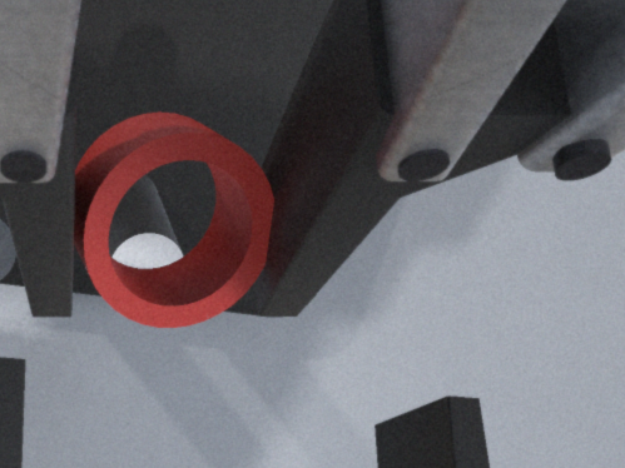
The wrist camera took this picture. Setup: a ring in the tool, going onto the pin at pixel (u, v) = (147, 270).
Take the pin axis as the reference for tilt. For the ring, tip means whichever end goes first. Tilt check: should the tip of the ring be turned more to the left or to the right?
right

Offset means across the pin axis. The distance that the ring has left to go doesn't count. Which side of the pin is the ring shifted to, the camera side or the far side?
The camera side, 16 mm.

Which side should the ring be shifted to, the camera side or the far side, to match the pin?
The far side, 16 mm.
